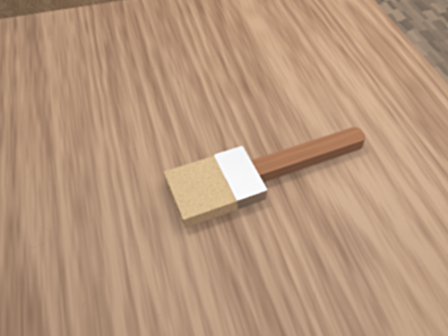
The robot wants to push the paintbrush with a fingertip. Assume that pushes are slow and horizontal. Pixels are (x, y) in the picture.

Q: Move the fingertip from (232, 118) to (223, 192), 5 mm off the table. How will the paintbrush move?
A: It slides, and turns counterclockwise by about 20° (seen from above).

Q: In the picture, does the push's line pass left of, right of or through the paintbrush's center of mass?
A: Left of it

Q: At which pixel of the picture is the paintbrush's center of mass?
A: (252, 172)

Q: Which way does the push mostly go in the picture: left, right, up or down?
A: down
